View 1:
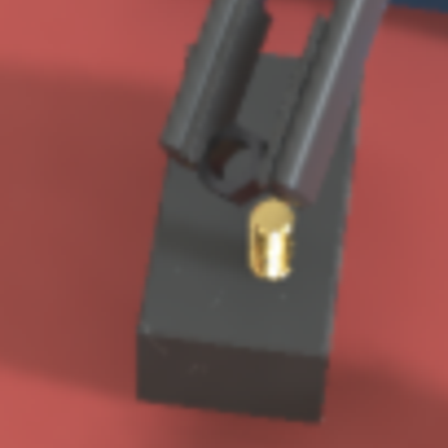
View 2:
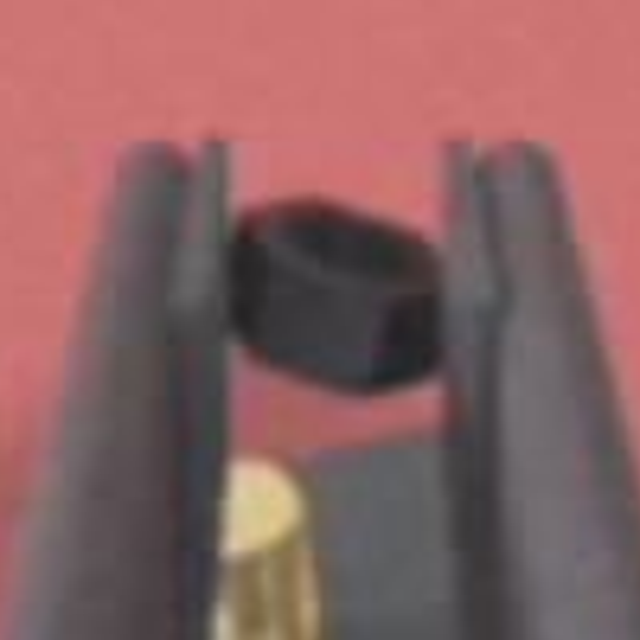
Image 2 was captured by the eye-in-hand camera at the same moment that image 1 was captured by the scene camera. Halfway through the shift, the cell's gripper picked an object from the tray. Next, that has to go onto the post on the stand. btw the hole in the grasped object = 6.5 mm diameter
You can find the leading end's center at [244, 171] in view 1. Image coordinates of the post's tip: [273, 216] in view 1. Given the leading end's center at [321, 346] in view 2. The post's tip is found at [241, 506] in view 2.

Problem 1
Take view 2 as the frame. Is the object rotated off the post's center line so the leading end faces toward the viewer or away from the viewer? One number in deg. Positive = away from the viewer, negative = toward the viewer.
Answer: -20

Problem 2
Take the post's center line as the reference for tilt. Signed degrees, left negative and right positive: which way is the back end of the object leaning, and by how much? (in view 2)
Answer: +20°

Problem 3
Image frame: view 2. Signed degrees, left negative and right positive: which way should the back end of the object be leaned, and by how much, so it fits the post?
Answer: -20°

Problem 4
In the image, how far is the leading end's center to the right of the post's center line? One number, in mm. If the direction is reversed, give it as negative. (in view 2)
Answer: 4.5

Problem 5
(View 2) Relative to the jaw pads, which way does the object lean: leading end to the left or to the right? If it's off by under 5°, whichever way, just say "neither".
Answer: Left
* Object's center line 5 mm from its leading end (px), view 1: [230, 159]
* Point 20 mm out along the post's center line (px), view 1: [277, 137]
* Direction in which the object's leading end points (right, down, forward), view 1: [0.40, 0.42, 0.81]
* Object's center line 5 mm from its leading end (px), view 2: [349, 247]
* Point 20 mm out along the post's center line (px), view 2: [208, 190]
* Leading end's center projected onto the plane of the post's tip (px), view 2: [334, 493]
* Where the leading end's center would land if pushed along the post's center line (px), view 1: [243, 208]
